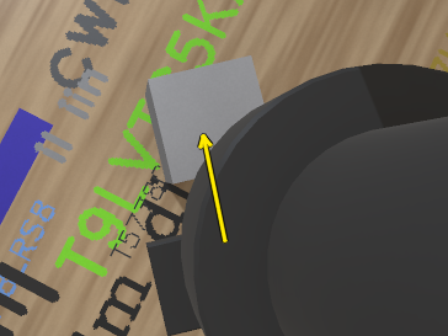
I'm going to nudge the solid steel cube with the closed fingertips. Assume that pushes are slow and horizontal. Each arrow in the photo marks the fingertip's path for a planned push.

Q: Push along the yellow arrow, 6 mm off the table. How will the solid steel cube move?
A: It slides along with almost no turn.

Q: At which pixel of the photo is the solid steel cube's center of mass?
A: (204, 123)

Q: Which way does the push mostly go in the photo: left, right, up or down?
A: up

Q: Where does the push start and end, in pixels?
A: From (225, 240) to (203, 136)
